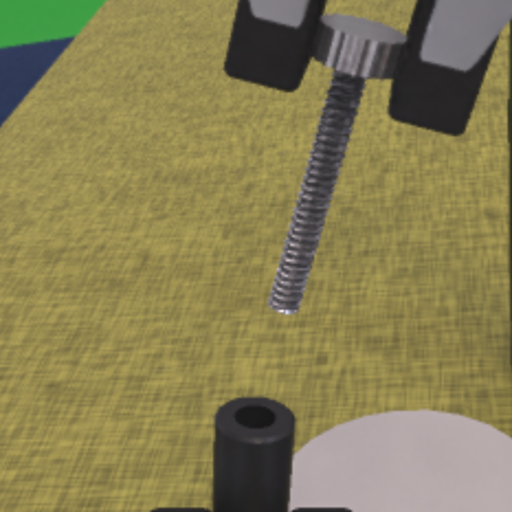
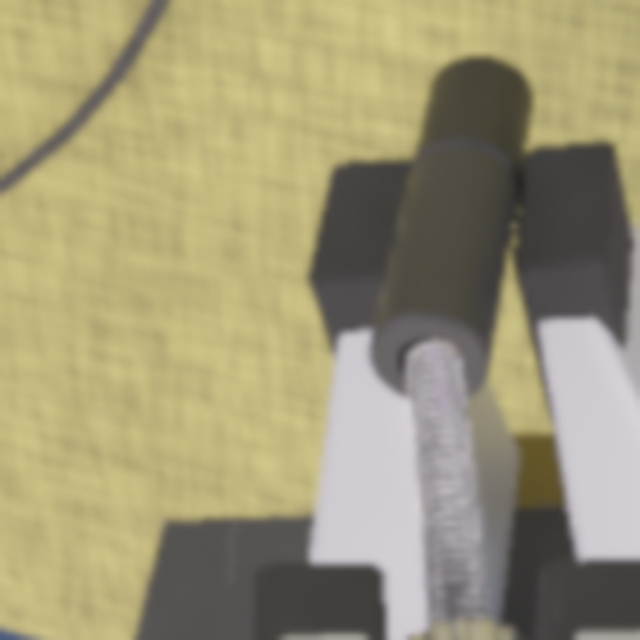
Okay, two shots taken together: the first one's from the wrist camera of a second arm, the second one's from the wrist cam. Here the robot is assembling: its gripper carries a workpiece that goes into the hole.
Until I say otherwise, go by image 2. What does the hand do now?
Tilt the workpiece's rear end 10 deg left and 4 deg farther from the camera, pivoting on its tip. Shift the workpiece 9 mm farther from the camera. Then push it straight in.
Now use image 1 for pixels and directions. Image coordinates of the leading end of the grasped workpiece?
(282, 307)
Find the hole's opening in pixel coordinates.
(255, 416)
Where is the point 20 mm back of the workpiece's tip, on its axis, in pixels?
(328, 151)
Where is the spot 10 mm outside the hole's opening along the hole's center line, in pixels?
(259, 344)
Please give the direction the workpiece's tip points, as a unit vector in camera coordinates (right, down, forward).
[-0.19, 0.82, 0.54]
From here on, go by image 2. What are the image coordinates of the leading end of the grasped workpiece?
(433, 360)
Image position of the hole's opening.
(428, 362)
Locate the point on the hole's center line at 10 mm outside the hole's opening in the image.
(410, 451)
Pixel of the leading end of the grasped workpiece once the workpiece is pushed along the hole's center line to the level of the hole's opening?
(451, 272)
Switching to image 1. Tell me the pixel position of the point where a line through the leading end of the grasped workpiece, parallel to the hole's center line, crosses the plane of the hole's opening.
(278, 377)
